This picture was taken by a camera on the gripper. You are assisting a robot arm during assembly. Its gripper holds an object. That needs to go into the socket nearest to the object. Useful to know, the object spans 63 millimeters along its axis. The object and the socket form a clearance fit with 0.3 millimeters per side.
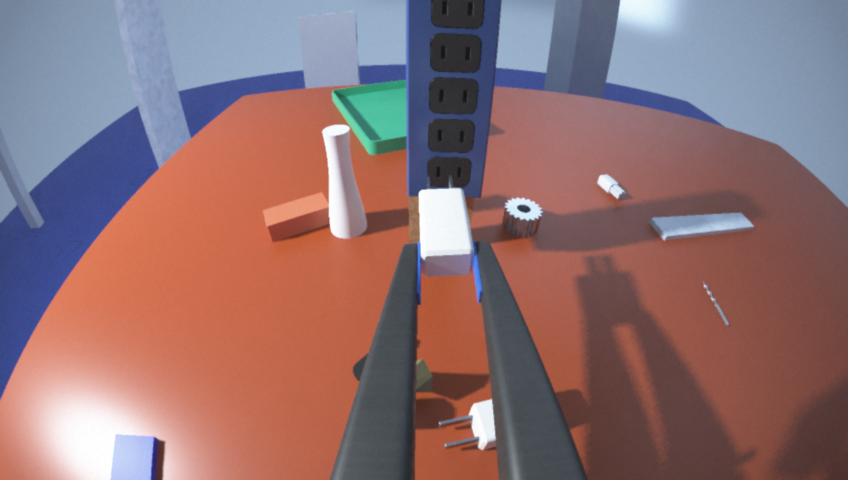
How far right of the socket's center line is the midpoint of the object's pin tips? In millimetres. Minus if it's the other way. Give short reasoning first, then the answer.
Tip at (439, 180), socket at (449, 172)
Gap along the axis ≈ 10.5 mm
Pushed straight in, it lands at (438, 171)
Its miss has a component of 10.3 px left
Scale that way ≈ 1.65 px/mm
Offset = 10.3 / 1.65 = 6.2 mm
Final answer: -6.2
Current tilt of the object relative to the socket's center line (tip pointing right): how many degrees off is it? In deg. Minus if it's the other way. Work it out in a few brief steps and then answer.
Tip at (439, 180)
50 mm back along its center line: (445, 244)
If it were straight, that would be at (442, 235)
The difference has a component of 2.7 px right
At about 2.13 px/mm, that's 2.7 / 2.13 = 1.3 mm
Its back end leans asin(1.3 / 50) = 1° that way, so its tip points left
Final answer: -1
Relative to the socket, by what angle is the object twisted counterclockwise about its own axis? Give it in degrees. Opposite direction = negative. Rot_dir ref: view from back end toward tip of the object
3
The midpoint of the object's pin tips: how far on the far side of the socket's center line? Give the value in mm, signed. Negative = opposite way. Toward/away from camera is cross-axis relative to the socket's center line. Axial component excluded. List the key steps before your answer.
Tip at (439, 180), socket at (449, 172)
Gap along the axis ≈ 10.5 mm
Pushed straight in, it lands at (438, 171)
Its miss has a component of 2.2 px toward the camera
Scale that way ≈ 1.43 px/mm
Offset = 2.2 / 1.43 = 1.5 mm
Final answer: -1.5
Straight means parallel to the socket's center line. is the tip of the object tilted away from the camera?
no
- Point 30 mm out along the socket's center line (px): (452, 200)
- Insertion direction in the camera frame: [0.01, -0.66, 0.75]
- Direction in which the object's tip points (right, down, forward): [-0.03, -0.73, 0.68]
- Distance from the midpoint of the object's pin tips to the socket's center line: 6.4 mm
